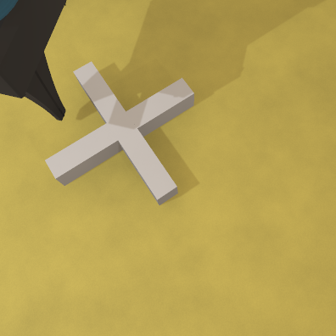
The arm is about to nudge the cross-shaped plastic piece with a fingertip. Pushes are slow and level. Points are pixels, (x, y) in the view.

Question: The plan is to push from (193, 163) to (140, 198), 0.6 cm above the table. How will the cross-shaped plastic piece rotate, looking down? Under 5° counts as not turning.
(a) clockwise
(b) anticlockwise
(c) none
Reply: a
